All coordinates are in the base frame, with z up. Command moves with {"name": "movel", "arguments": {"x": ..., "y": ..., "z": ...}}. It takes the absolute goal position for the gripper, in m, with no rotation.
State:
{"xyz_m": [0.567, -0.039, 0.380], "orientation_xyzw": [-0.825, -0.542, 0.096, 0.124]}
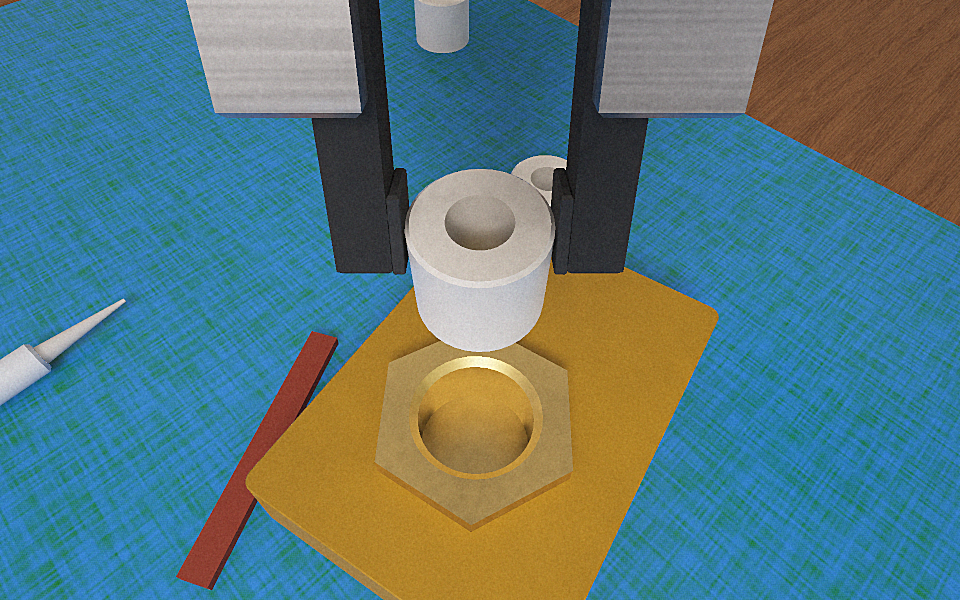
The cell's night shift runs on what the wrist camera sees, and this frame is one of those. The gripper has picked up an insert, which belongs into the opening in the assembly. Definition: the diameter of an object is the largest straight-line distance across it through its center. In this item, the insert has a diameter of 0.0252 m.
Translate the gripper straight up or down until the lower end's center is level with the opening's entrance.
{"name": "movel", "arguments": {"x": 0.567, "y": -0.039, "z": 0.341}}
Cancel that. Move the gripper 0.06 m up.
{"name": "movel", "arguments": {"x": 0.567, "y": -0.039, "z": 0.440}}
